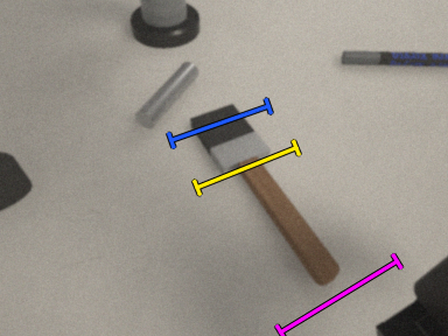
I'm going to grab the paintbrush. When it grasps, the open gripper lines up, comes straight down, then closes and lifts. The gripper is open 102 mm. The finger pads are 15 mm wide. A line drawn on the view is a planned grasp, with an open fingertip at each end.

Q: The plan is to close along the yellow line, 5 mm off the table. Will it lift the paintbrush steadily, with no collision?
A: Yes.
